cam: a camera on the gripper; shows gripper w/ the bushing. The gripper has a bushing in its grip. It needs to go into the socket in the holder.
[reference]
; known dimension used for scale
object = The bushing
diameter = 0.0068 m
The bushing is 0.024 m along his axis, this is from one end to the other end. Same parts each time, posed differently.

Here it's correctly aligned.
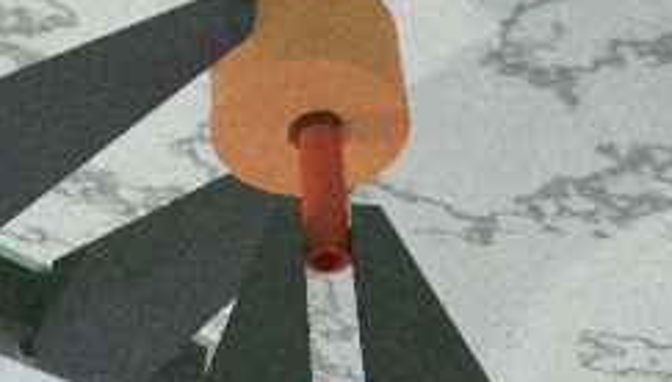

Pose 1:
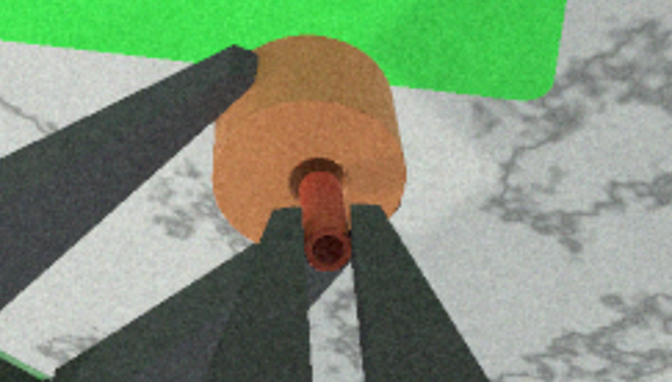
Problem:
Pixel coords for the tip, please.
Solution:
[320, 190]
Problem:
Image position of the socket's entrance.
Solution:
[318, 182]
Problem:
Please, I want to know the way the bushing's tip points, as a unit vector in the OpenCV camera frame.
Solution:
[0.00, -0.35, 0.94]

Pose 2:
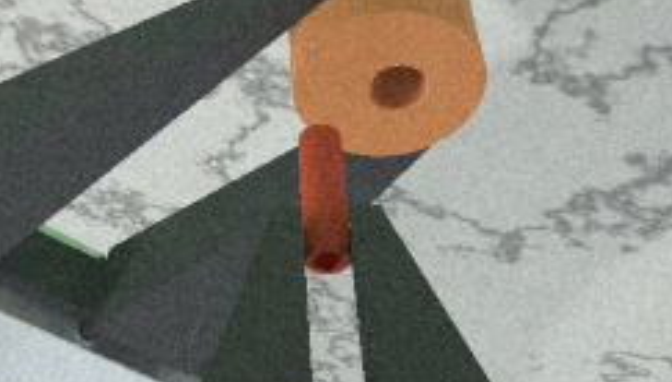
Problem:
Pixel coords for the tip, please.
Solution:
[319, 139]
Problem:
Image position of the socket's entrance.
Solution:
[398, 89]
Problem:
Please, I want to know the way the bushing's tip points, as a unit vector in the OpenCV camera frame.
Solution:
[-0.02, -0.77, 0.64]
